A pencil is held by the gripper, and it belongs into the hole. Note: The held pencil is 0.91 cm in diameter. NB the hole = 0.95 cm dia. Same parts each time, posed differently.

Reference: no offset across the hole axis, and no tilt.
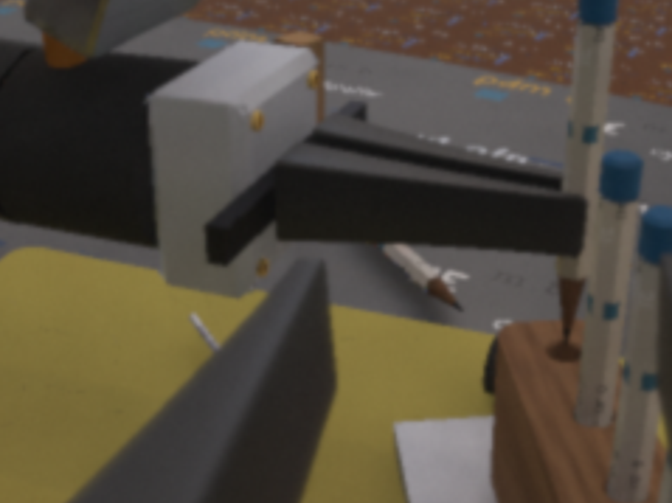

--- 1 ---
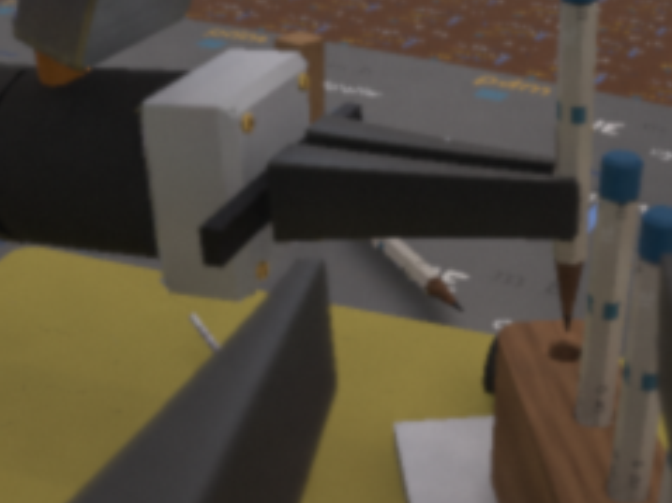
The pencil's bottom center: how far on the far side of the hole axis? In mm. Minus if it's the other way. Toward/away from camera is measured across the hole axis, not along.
0.0
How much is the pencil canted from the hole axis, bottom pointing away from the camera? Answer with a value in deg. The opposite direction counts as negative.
-2
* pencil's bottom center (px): (566, 331)
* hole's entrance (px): (564, 351)
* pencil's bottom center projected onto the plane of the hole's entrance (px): (564, 351)

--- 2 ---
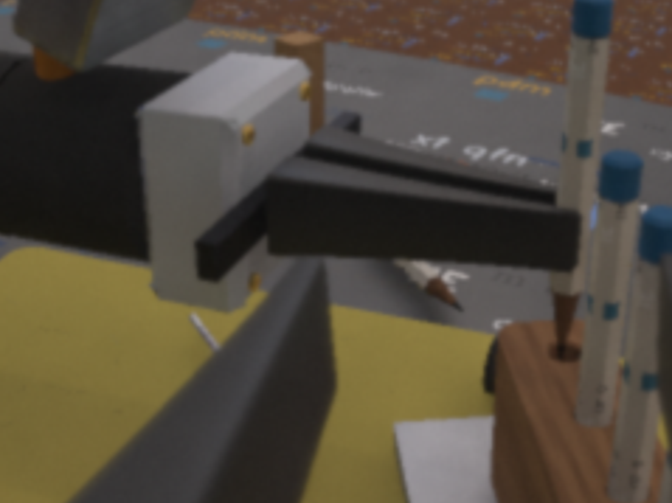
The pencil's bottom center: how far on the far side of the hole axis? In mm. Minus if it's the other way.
-4.4
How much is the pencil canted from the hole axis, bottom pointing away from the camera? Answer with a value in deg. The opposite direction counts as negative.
0
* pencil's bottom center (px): (560, 359)
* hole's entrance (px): (564, 351)
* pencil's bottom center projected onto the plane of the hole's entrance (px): (560, 359)

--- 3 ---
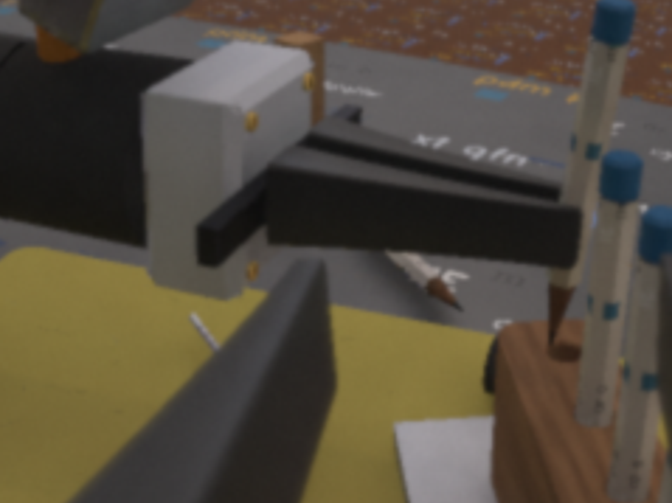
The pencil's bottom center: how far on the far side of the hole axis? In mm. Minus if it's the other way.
-0.3
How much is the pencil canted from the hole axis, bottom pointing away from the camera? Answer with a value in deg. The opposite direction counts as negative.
6
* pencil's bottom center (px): (550, 345)
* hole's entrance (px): (564, 351)
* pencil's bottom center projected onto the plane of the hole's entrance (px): (549, 350)

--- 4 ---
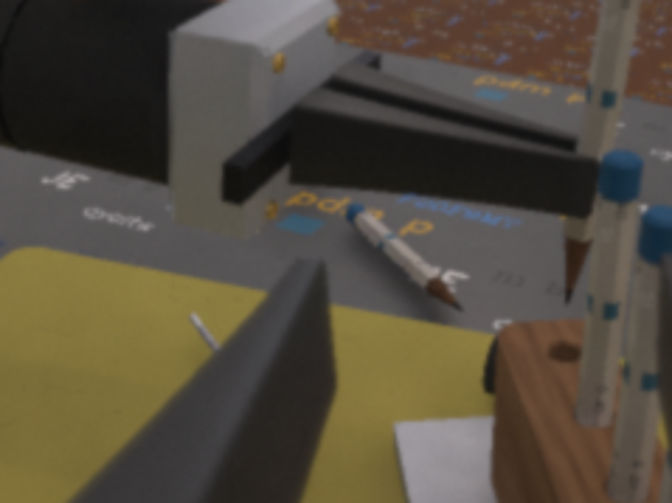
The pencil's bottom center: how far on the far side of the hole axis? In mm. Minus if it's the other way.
8.4
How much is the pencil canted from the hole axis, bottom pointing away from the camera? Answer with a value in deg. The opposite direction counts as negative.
1
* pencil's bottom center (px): (566, 304)
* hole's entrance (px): (564, 351)
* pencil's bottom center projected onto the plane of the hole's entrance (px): (563, 334)

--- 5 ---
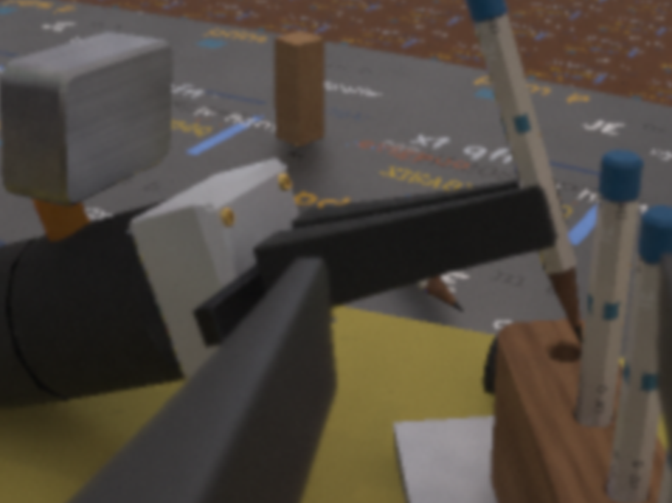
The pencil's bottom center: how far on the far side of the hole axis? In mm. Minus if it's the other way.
-1.8
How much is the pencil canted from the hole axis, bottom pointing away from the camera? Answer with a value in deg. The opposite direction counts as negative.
-10
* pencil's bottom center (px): (581, 344)
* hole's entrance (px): (564, 351)
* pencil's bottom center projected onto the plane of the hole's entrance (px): (580, 356)
